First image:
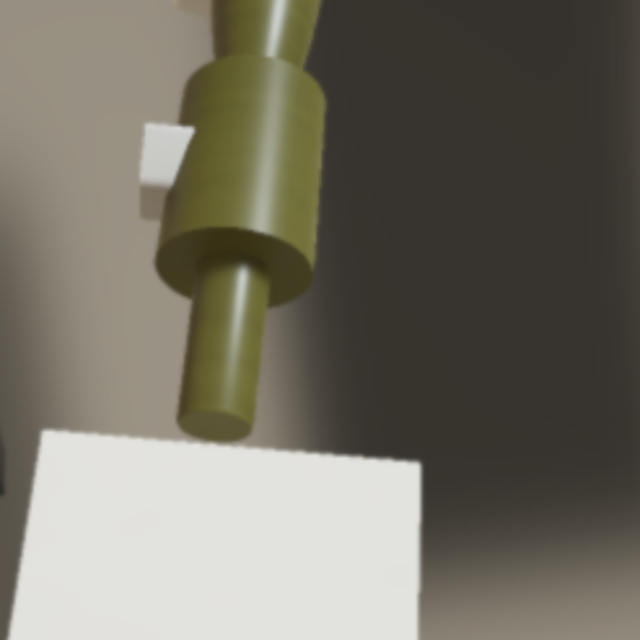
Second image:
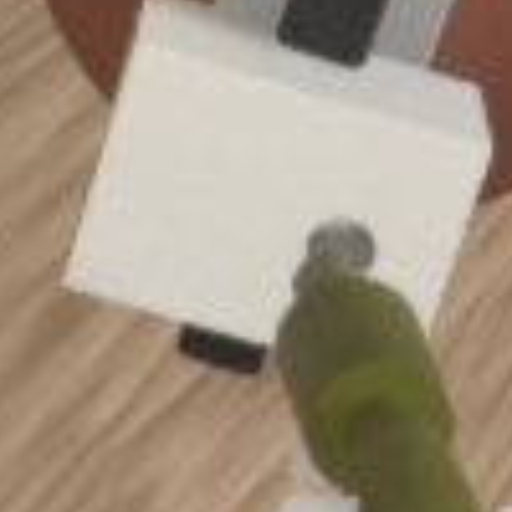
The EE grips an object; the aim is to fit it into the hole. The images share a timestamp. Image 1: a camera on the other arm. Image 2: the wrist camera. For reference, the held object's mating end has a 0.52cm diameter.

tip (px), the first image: [214, 427]
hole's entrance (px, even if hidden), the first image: [206, 516]
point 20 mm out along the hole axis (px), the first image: [231, 263]
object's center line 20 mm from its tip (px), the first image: [245, 171]
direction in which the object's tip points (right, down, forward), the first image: [-0.12, 0.94, -0.32]
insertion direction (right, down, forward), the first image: [-0.11, 0.89, -0.44]
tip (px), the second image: [324, 281]
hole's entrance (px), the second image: [340, 250]
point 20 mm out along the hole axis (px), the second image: [345, 351]
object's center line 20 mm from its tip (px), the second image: [366, 393]
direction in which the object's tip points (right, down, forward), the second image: [-0.19, -0.28, 0.94]
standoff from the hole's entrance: 7.5 mm
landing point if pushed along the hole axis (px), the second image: [323, 246]
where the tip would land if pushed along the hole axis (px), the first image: [204, 527]
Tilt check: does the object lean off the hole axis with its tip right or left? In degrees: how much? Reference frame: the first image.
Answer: left, 1.1°
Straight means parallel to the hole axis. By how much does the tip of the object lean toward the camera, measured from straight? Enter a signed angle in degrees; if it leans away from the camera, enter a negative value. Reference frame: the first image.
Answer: -7.5°
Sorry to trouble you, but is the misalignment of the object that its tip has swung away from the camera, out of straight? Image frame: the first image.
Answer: Yes
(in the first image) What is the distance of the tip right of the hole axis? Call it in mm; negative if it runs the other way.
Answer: 0.0
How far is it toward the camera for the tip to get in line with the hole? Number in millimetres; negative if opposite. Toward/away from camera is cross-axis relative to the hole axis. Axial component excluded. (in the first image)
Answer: 1.4
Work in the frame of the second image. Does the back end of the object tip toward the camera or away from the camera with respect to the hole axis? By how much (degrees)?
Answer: away, 1.4°
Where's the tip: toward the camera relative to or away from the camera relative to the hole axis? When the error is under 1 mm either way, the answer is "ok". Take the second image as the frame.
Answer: ok
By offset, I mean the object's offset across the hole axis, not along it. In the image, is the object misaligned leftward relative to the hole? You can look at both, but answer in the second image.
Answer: Yes
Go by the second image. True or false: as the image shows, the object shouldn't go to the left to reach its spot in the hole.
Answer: True
